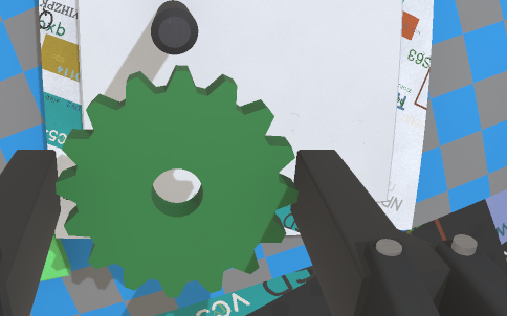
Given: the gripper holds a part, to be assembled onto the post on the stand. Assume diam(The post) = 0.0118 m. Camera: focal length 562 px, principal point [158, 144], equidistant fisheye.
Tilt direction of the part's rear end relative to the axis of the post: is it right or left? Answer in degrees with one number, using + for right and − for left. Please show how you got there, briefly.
Leading end at [176, 180]
10 mm back along its center line: [177, 195]
If it were straight, that would be at [177, 195]
The difference has a component of 0.3 px left
At about 4.34 px/mm, that's 0.3 / 4.34 = 0.1 mm
Its rear end leans asin(0.1 / 10) = 1° that way, so its leading end points right
Answer: -1
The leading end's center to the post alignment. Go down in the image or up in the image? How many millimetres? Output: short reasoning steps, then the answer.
Leading end at [176, 180], post at [174, 32]
Gap along the axis ≈ 7.0 mm
Pushed straight on, it lands at [176, 170]
Its miss has a component of 139.3 px down in the image
Scale that way ≈ 3.9 px/mm
Offset = 139.3 / 3.9 = 35.7 mm
Answer: 35.7 mm up
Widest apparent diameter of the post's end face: 32 px
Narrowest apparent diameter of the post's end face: 31 px
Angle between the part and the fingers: 7°
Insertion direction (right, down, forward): [0.02, -0.29, 0.96]
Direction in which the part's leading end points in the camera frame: [0.02, -0.29, 0.96]
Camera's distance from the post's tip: 13.8 cm
